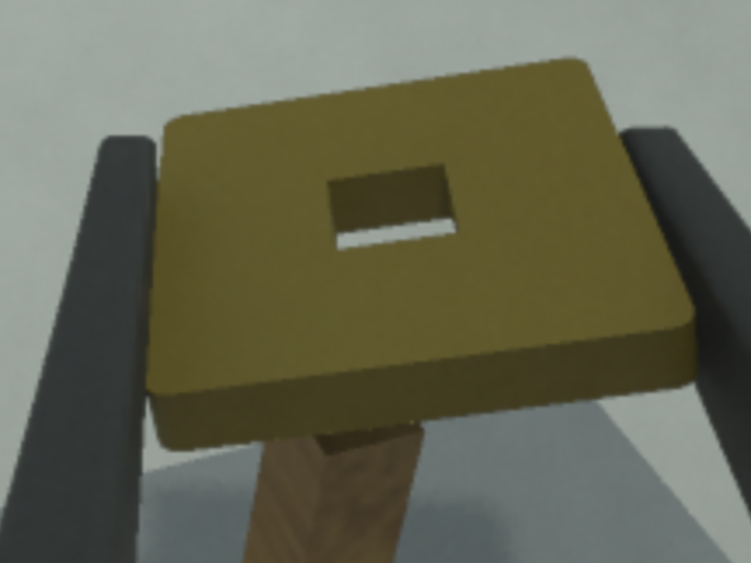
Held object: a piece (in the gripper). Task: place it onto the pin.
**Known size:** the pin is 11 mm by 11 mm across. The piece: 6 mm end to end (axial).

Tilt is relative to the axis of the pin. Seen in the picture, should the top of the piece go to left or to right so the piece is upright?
right

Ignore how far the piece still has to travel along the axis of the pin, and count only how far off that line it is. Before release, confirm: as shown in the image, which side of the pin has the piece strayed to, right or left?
Right

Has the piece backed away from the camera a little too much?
Yes

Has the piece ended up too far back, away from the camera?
Yes

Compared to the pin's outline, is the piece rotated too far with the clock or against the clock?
with

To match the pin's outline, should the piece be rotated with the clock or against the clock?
against
